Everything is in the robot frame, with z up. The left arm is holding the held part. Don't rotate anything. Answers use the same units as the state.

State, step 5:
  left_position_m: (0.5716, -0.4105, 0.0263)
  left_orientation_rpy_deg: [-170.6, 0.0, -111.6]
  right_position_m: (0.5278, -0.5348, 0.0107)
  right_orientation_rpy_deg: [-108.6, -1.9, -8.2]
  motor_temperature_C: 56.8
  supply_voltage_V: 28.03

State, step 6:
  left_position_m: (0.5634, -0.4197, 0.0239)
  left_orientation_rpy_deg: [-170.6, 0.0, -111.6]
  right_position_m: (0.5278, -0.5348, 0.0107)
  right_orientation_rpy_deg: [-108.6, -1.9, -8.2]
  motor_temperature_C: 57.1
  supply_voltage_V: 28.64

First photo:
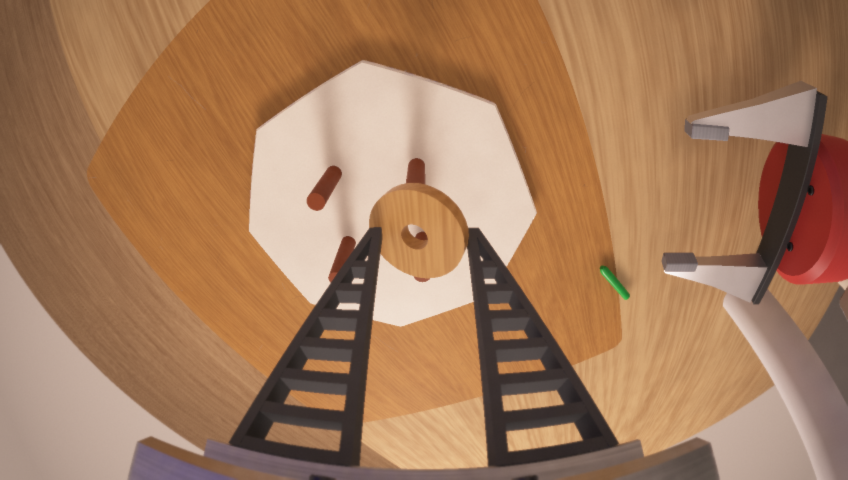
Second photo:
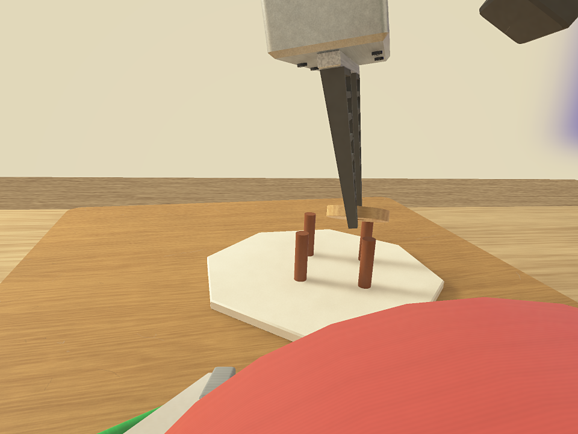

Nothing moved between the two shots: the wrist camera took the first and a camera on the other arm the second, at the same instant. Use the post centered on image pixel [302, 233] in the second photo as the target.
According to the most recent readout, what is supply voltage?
28.64 V
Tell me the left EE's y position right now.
-0.4197 m
